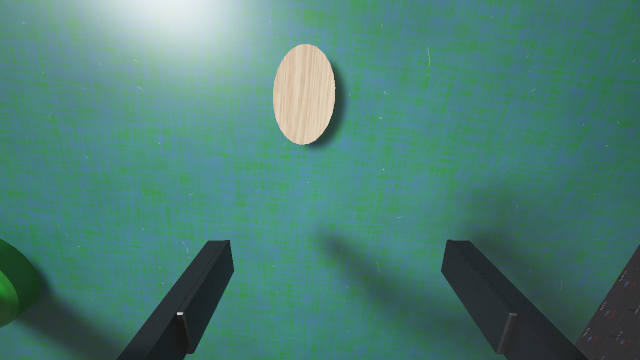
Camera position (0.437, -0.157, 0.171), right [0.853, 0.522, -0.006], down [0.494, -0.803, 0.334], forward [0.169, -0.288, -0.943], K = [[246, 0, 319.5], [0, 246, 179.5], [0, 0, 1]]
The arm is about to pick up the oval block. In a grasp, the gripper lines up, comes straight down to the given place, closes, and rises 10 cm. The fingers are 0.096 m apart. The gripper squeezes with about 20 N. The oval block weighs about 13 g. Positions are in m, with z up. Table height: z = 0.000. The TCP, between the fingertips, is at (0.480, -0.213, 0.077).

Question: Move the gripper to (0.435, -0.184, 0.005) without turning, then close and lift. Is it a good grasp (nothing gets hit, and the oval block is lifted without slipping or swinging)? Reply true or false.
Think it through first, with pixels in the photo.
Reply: Open fingertips: (225, 127) and (369, 127)
Their height above the table: 0.005 m
Way in: clear.
The fingers overlap it by 0.007 m from their tips.
Width at the pads: 0.034 m
Once gripped, the pads press on it about 20° from head-on.
Weight: about 13 g
Center of mass: (304, 97), 0.019 m horizontally from the middle of where it's gripped
The pads can hold that.
Answer: true

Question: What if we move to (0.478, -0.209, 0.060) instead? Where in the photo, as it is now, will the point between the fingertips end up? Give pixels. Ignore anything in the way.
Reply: (337, 226)

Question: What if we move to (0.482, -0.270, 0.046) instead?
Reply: (289, 290)

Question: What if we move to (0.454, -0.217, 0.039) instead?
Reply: (293, 200)
